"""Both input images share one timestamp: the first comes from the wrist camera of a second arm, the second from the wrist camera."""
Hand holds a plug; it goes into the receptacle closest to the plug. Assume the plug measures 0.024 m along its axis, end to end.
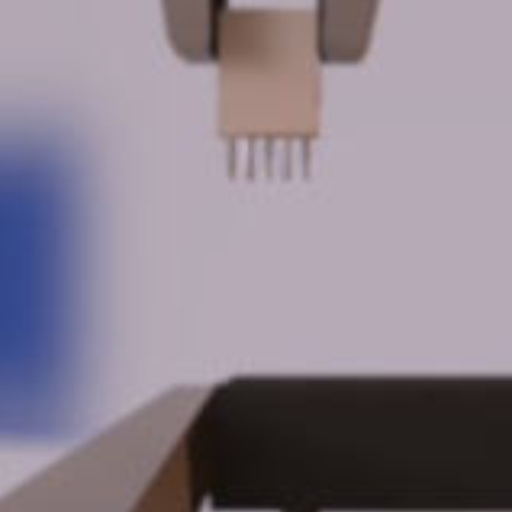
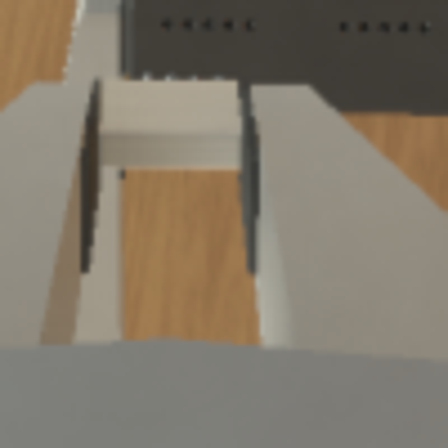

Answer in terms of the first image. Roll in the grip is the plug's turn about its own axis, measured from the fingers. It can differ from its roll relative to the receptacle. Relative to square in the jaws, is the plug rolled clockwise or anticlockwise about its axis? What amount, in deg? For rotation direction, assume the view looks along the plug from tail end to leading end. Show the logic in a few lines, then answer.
Across its leading end, its midline runs from [227, 180] to [307, 180]
Square in the fingers, that would run from [227, 180] to [307, 180]
So it's rolled about 0°
Answer: 0 deg

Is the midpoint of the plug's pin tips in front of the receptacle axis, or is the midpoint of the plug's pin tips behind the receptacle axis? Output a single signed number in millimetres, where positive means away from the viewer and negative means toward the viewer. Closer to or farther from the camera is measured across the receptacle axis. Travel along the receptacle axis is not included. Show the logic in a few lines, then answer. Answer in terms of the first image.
The first image: leading end at [267, 180], receptacle at [298, 378]
The second image: leading end at [171, 79], receptacle at [208, 25]
Let g be the gap along the axis, d the offset away from the first image's camera, and s the offset to the right in the first image
s ≈ -4.2 mm
In the first image it looks 26.9 mm out along the axis: 0.99 g + 0.11 d = 26.9
In the second image it looks 5.8 mm out along the axis: 0.26 g - 0.96 d - 0.06 s = 5.8
Solving: g = 27.0 mm, d = 1.5 mm
Answer: 1.5

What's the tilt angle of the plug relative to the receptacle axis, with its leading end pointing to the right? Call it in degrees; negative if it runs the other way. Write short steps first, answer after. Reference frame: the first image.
Leading end at [267, 180]
20 mm back along its center line: [270, 36]
If it were straight, that would be at [268, 36]
The difference has a component of 1.7 px to the right
At about 7.28 px/mm, that's 1.7 / 7.28 = 0.2 mm
Its tail end leans asin(0.2 / 20) = 1° that way, so its leading end points to the left
Answer: -1
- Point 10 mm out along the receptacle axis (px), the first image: [297, 305]
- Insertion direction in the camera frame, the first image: [0.00, 0.99, 0.10]
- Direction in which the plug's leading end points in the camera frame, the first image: [-0.02, 0.99, 0.10]
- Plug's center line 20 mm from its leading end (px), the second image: [170, 138]
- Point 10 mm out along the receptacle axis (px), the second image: [209, 46]
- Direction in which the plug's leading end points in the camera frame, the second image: [0.00, -0.27, 0.96]
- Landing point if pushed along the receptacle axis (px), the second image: [174, 17]
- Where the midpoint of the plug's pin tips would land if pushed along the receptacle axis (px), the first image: [267, 377]
